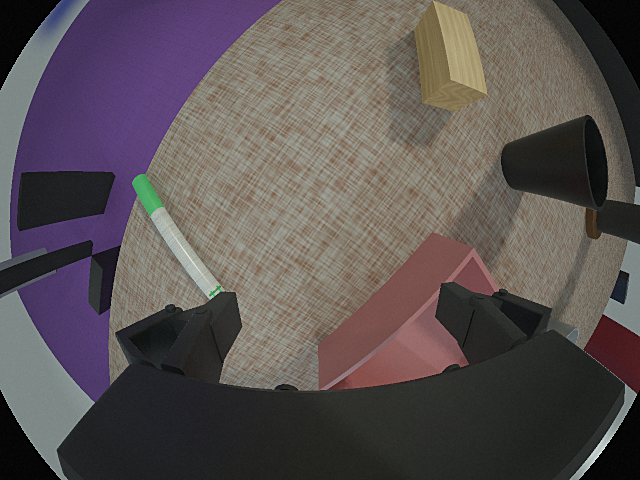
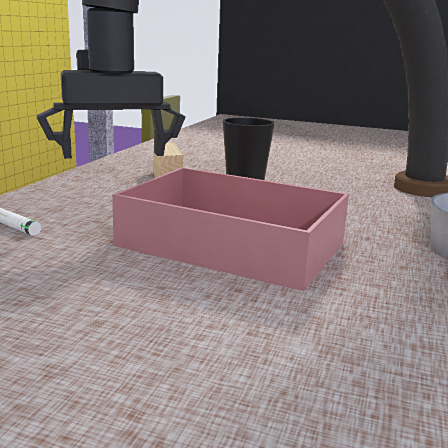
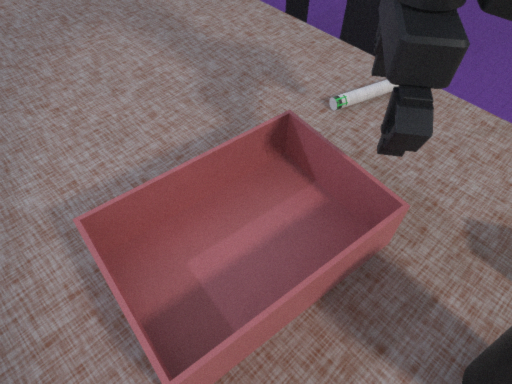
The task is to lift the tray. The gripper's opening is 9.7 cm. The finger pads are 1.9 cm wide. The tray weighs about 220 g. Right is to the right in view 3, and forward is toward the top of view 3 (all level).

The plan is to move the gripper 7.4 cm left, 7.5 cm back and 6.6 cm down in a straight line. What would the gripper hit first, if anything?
The tray
